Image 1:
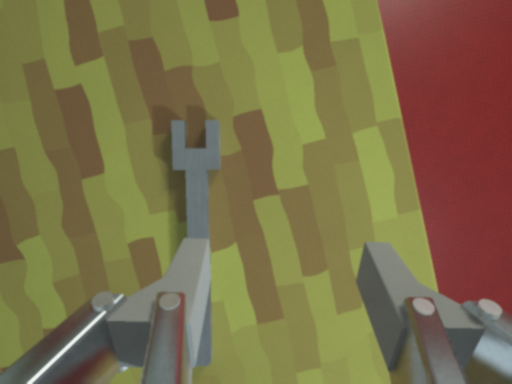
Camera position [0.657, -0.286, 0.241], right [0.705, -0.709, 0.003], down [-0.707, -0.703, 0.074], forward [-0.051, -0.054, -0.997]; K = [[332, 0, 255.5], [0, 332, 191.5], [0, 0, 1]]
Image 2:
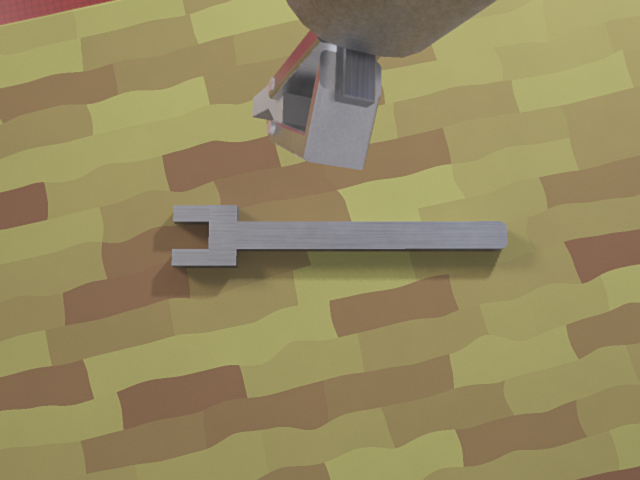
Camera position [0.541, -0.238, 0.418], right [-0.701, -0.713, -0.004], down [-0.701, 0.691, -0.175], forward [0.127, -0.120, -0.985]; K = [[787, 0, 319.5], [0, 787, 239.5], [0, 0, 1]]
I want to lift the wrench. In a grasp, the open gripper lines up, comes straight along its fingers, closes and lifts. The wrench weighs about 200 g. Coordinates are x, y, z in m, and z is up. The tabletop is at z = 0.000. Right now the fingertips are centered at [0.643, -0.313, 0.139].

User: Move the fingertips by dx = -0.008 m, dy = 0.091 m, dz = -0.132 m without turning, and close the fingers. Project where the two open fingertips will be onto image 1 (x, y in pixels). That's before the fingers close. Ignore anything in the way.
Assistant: [133, 124] and [201, 126]

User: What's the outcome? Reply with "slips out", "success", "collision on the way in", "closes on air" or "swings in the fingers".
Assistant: collision on the way in

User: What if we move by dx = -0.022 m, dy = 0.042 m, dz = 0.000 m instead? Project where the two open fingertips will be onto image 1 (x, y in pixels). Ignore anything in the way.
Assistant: [63, 216] and [215, 219]

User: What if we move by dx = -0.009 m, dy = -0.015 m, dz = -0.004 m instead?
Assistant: [226, 307] and [369, 310]

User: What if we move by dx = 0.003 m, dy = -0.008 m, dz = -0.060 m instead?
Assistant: [242, 232] and [336, 234]

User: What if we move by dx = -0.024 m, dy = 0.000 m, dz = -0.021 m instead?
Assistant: [173, 288] and [296, 291]

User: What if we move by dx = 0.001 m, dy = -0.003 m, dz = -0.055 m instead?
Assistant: [231, 231] and [330, 233]

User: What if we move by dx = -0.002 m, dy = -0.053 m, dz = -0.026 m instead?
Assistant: [311, 337] and [428, 339]

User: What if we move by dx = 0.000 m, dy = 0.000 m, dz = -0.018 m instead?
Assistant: [216, 246] and [344, 249]
